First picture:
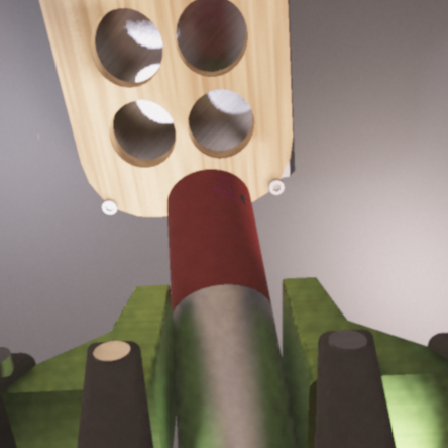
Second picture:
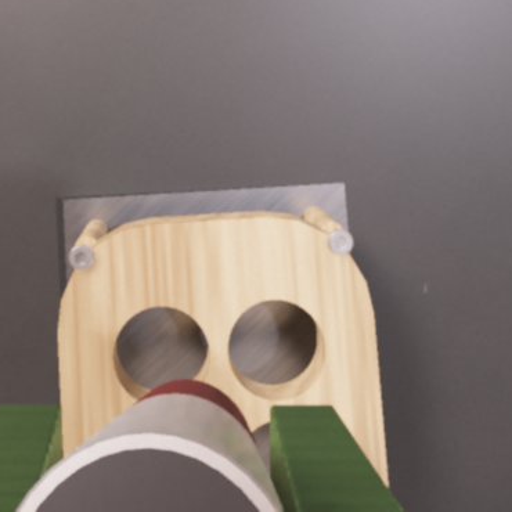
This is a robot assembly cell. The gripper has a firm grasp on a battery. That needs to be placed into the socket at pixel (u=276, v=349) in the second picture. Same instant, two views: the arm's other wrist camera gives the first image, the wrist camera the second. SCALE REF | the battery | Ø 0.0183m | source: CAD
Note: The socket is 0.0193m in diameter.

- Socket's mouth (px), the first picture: (142, 135)
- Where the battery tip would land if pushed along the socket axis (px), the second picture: (183, 336)
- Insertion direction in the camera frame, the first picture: [-0.01, -0.55, 0.83]
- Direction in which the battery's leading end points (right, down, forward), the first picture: [-0.08, -0.78, 0.62]
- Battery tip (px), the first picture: (208, 202)
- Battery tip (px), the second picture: (187, 454)

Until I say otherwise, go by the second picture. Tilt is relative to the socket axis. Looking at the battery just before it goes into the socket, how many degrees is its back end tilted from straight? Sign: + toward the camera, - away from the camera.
+18°
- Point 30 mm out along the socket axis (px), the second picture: (302, 417)
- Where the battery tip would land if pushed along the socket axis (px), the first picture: (206, 139)

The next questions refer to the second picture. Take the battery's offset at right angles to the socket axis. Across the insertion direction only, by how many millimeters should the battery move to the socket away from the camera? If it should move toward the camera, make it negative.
+6.1 mm
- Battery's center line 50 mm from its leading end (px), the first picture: (233, 408)
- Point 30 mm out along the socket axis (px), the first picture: (131, 170)

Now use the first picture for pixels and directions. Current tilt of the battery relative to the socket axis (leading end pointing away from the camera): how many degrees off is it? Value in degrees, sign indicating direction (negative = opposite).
-17

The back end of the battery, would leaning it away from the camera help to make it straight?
No
